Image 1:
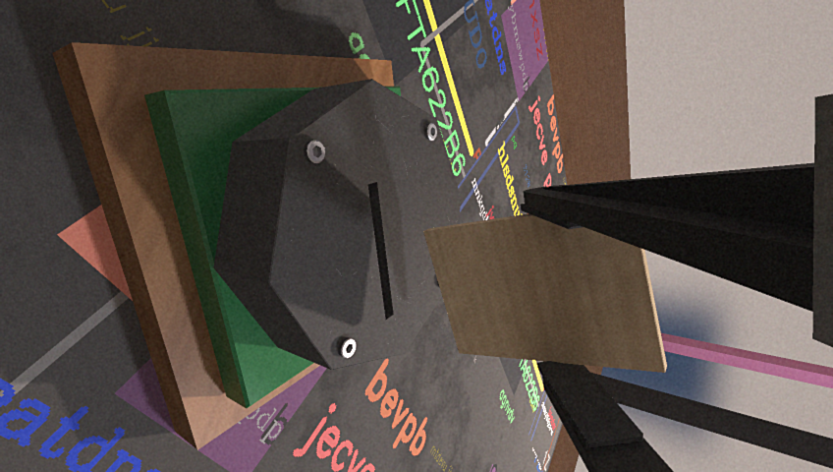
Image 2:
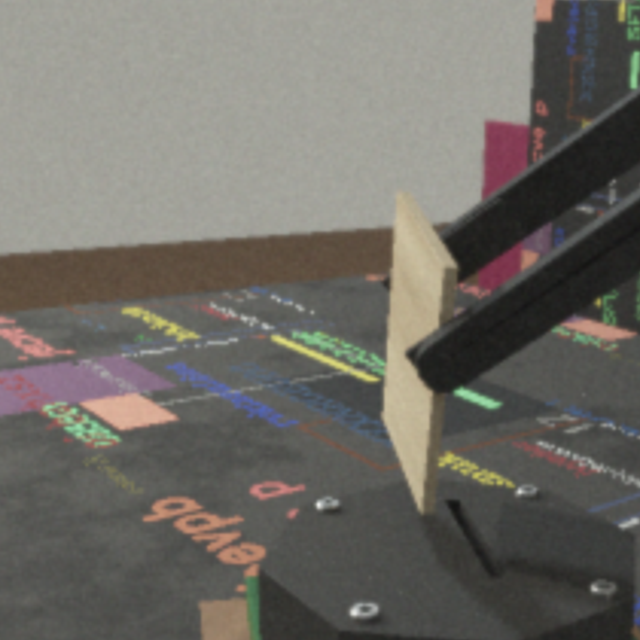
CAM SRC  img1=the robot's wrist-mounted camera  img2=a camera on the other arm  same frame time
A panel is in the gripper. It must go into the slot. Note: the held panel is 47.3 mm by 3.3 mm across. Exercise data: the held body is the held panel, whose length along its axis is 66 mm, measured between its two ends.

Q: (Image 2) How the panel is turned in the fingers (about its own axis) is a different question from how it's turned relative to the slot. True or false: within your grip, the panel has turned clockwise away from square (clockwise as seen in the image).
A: False
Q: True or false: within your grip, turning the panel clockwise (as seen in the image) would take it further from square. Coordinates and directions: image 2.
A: False
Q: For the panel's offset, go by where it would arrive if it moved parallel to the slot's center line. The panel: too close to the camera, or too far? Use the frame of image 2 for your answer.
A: Too far
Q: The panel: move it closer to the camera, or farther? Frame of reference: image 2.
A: Closer
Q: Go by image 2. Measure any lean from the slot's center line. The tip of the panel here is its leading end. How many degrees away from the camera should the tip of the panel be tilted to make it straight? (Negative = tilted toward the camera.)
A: -12°
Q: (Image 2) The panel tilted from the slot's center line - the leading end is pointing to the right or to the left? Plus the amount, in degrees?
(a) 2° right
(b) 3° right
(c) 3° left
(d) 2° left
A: c
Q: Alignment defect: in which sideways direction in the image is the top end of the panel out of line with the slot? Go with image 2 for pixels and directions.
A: Right
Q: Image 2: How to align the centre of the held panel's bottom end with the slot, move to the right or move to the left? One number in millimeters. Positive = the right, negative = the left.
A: +18.2
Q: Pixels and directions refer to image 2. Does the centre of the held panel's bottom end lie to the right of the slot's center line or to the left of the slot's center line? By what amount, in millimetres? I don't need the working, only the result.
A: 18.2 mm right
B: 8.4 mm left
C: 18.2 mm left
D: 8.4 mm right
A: C
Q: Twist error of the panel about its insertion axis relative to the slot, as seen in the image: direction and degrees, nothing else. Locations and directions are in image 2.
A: counterclockwise 2°
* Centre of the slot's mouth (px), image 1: [381, 253]
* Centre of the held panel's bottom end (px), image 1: [443, 292]
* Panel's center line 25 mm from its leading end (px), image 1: [506, 290]
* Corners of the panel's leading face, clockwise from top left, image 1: [422, 231], [428, 228], [463, 348], [458, 353]
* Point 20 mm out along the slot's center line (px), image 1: [429, 261]
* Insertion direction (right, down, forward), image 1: [-0.81, -0.10, 0.58]
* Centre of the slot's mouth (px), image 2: [473, 535]
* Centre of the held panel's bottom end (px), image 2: [406, 463]
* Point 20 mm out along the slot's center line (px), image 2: [476, 464]
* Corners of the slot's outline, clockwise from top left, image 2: [444, 500], [459, 499], [508, 576], [490, 577]
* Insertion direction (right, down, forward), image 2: [-0.06, 0.93, 0.37]
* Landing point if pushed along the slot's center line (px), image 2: [405, 512]
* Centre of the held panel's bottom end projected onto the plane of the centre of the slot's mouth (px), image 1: [411, 285]
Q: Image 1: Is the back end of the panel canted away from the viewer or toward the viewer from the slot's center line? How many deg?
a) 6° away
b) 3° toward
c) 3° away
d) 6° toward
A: d
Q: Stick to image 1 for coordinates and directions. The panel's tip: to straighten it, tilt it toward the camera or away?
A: Toward, by 6°.
